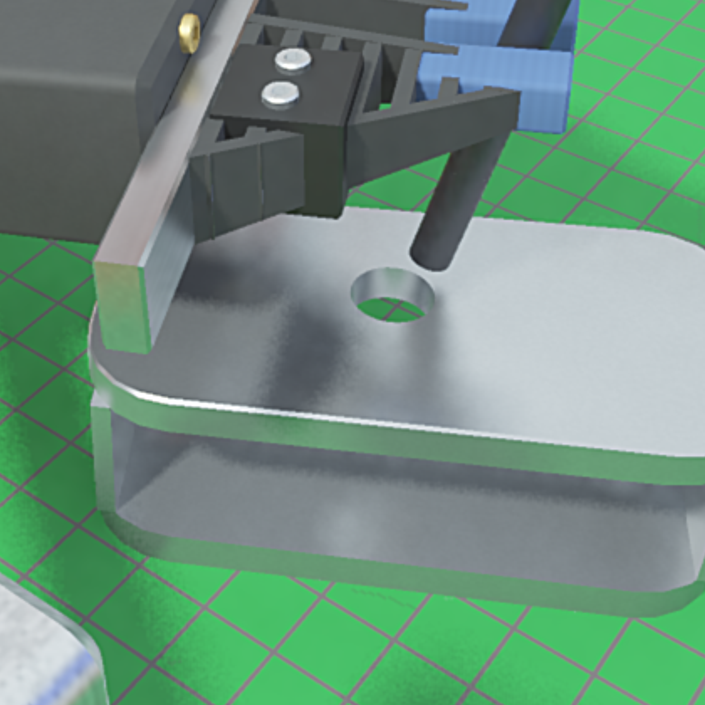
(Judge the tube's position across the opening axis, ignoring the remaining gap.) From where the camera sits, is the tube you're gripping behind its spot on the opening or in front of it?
Behind
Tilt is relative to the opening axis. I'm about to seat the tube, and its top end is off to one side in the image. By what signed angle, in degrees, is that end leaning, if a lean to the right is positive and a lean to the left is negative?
12.4°
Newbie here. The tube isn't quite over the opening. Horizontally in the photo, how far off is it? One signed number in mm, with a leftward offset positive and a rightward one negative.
-4.9 mm
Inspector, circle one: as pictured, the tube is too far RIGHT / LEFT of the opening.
Right
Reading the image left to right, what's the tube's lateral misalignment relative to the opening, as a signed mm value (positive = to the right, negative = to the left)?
+4.9 mm
